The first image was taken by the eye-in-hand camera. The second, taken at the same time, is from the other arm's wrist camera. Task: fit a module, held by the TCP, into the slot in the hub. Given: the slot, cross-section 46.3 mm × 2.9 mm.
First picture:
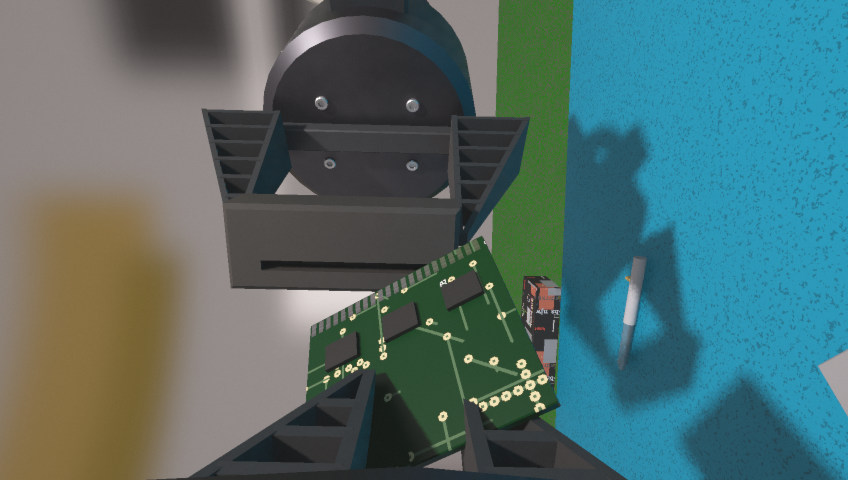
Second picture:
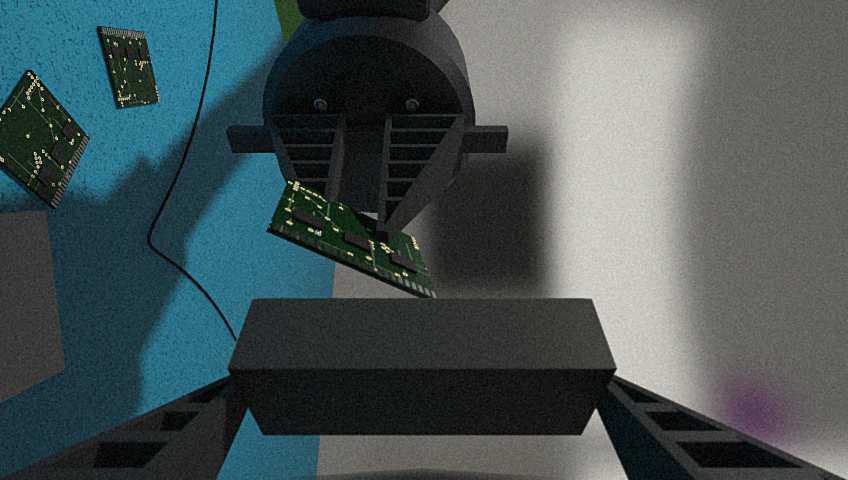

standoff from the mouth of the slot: 19.6 mm
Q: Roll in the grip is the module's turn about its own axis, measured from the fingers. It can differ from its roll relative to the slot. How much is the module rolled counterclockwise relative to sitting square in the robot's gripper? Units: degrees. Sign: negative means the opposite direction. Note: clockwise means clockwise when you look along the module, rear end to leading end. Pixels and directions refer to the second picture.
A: 30.2
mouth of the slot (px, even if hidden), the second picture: (416, 344)
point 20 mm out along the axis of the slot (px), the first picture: (332, 296)
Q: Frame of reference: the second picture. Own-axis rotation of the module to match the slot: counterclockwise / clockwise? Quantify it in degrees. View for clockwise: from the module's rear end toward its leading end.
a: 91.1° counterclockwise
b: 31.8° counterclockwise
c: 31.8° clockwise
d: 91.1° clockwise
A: c
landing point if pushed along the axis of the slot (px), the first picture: (399, 257)
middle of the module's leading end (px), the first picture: (394, 284)
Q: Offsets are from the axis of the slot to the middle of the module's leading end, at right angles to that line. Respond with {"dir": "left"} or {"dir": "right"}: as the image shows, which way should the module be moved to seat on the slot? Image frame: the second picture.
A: {"dir": "right"}
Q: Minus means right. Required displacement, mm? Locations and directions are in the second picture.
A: -14.4 mm
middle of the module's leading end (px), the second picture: (358, 268)
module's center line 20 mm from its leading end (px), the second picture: (355, 237)
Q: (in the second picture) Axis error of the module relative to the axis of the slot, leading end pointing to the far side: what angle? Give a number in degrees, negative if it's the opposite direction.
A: -20.3
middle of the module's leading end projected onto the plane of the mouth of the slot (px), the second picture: (348, 336)
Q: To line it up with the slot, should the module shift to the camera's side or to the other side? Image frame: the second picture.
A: the other side
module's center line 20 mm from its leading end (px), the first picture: (405, 352)
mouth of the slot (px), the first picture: (346, 267)
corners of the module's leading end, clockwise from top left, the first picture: (312, 325), (480, 235), (483, 240), (316, 328)
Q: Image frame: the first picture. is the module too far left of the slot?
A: no
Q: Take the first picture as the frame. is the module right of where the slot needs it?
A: yes
